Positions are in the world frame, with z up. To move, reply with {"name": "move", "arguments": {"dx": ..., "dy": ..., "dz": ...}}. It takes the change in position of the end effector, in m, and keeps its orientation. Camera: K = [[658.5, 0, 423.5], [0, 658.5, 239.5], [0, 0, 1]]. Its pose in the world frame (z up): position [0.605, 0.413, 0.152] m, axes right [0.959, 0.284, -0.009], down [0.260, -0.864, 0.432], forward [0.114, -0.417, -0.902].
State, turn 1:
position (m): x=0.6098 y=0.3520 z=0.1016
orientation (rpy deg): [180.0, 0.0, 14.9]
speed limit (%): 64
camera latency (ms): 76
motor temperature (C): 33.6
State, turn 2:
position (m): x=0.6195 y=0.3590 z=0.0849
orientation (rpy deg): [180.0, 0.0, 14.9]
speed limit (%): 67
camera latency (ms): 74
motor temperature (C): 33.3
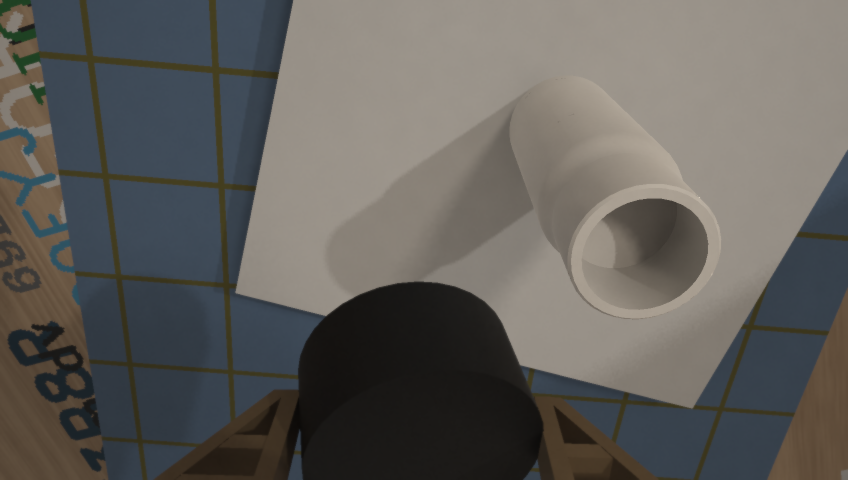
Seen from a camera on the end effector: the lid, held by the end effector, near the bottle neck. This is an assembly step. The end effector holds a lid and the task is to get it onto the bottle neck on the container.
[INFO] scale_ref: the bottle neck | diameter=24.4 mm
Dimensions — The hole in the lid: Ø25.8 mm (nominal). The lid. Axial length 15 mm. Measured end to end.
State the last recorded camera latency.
74 ms
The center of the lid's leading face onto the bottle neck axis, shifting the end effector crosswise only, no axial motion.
{"name": "move", "arguments": {"dx": 0.0346, "dy": 0.0159, "dz": 0.0000}}
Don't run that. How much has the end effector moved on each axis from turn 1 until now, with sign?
x=0.0097 y=0.0070 z=-0.0167
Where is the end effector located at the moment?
x=0.6195 y=0.3590 z=0.0849
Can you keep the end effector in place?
{"name": "move", "arguments": {"dx": 0.0000, "dy": 0.0000, "dz": 0.0000}}
